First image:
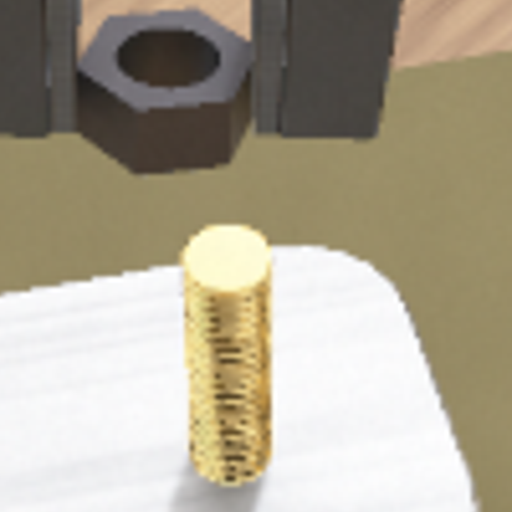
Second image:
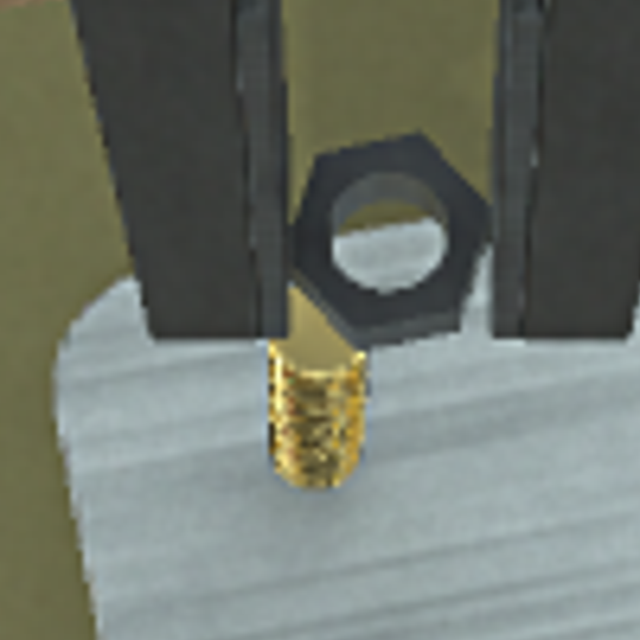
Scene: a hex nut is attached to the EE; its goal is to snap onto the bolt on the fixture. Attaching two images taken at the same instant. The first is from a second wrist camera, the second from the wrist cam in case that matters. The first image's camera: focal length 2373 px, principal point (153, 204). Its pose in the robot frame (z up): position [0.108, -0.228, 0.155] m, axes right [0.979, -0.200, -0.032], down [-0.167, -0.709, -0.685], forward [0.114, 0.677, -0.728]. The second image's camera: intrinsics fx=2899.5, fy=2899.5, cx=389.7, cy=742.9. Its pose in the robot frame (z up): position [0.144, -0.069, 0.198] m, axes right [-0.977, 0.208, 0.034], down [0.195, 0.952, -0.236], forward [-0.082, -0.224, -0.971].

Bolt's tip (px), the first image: (227, 256)
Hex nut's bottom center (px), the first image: (165, 126)
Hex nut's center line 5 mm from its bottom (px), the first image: (168, 58)
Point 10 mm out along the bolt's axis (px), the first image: (226, 145)
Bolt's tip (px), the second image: (319, 327)
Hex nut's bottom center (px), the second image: (389, 257)
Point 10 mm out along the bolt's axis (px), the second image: (321, 257)
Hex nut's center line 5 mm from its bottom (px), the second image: (387, 231)
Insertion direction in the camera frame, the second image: [-0.03, 0.24, 0.97]
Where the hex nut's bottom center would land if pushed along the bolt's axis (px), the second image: (383, 336)
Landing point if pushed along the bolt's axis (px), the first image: (170, 251)
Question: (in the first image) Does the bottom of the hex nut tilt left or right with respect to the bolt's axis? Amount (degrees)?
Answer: Left, 3.3°
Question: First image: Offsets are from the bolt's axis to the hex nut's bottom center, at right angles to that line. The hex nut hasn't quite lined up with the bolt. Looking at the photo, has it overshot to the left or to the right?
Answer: It has overshot to the left.
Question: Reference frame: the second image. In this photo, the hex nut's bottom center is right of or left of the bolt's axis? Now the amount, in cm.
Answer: Right, 0.37 cm
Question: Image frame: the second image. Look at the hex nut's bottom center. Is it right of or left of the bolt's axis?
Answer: Right
